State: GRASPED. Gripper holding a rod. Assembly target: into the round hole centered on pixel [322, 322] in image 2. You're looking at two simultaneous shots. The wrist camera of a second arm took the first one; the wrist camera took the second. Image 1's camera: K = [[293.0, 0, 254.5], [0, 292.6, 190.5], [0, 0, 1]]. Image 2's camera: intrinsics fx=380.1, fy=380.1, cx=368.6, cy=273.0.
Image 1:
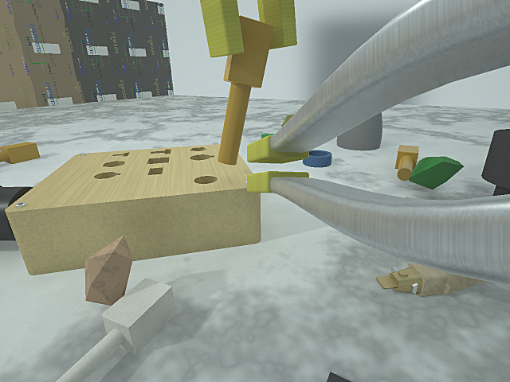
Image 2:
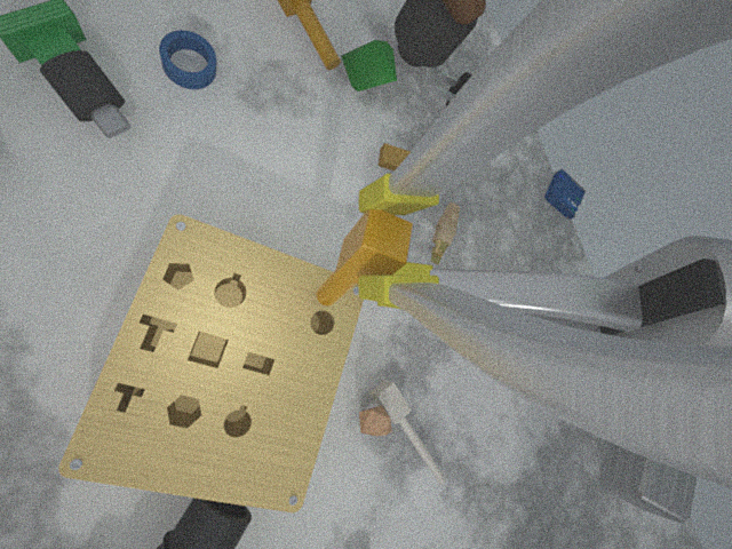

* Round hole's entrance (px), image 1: (205, 179)
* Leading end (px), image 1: (226, 162)
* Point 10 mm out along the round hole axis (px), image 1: (204, 162)
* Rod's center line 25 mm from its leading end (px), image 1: (235, 116)
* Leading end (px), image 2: (326, 295)
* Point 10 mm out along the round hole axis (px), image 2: (327, 322)
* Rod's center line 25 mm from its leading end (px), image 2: (343, 278)
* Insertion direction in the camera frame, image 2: [-0.37, 0.12, 0.92]
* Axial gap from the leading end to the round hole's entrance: 7.6 mm
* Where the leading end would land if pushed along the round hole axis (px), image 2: (322, 296)
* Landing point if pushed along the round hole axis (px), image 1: (227, 175)
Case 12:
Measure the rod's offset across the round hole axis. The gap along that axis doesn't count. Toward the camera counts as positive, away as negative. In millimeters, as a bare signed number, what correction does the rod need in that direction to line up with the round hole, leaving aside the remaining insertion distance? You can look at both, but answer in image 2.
1.7
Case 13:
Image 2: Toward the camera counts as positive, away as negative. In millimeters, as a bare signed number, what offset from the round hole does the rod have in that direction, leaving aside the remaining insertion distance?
-1.7
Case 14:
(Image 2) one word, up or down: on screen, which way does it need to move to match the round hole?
down
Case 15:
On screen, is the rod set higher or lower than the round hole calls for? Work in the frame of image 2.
higher
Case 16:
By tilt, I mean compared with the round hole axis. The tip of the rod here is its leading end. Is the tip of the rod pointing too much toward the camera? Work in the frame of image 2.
Yes
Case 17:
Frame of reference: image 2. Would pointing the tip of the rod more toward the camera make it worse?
Yes
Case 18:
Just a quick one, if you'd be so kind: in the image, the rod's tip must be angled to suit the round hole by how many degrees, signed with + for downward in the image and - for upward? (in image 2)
-13°
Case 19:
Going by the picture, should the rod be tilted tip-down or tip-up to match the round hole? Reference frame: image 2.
tip-up
